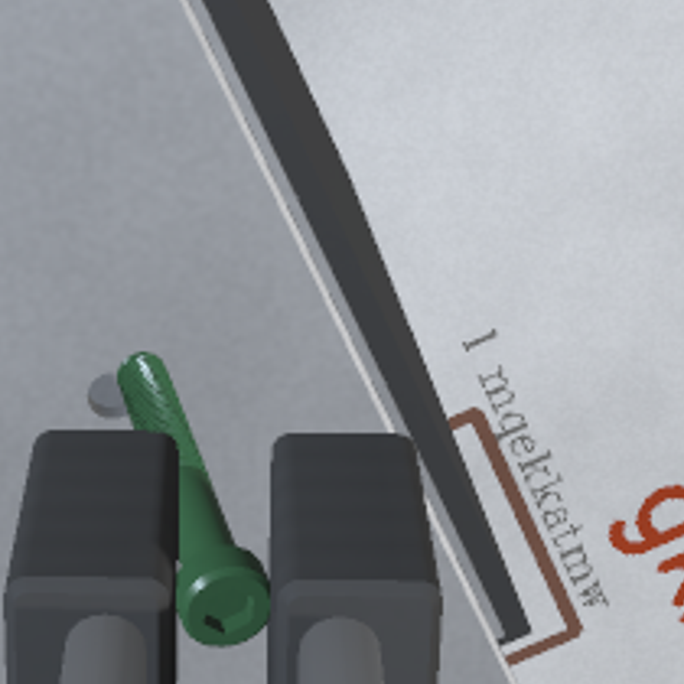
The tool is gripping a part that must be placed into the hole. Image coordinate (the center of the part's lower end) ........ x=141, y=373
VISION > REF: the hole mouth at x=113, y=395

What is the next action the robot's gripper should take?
Swing the part's back end 7° left and 3° to the near side, pivoting on its tip. Shift the part 1.8 mm left and 8.2 mm to the far side. Then guide it straight in.

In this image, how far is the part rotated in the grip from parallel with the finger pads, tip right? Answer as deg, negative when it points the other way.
-13
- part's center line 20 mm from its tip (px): x=214, y=571
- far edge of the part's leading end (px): x=143, y=395
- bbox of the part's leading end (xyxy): [115, 350, 166, 395]
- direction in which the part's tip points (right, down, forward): [-0.22, -0.42, 0.88]
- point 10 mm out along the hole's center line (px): x=120, y=473
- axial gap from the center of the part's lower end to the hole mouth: 13.0 mm
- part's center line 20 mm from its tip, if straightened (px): x=163, y=563
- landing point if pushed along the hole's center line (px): x=130, y=279
